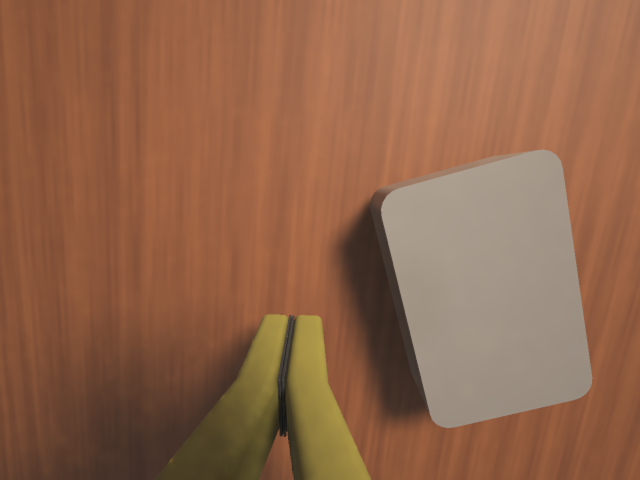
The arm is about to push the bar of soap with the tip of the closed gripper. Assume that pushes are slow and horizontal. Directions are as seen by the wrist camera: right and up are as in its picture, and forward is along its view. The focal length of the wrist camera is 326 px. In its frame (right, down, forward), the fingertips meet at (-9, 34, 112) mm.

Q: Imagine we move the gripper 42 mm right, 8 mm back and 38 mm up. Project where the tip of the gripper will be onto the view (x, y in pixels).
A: (422, 227)

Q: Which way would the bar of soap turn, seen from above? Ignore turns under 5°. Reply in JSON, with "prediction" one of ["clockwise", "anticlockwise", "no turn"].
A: {"prediction": "clockwise"}
